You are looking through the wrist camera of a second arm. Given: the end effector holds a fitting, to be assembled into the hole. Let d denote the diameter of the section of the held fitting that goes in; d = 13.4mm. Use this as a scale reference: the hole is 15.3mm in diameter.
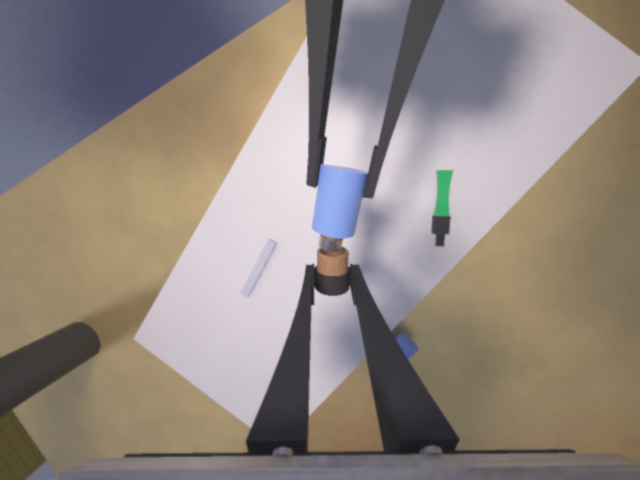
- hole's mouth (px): (332, 250)
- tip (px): (329, 247)
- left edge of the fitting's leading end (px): (318, 245)
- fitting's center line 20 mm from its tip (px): (335, 214)
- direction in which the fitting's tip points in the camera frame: [-0.16, 0.92, 0.37]
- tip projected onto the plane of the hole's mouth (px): (329, 252)
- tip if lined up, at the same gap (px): (333, 245)
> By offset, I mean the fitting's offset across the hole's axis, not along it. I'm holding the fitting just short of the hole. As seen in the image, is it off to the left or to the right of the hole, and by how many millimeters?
To the left, 2 mm
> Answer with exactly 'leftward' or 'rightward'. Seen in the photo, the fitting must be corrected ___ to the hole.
rightward
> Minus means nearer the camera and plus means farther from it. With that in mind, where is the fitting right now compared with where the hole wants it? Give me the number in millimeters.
-2 mm
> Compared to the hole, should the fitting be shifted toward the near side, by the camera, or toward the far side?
Toward the far side, 2 mm.
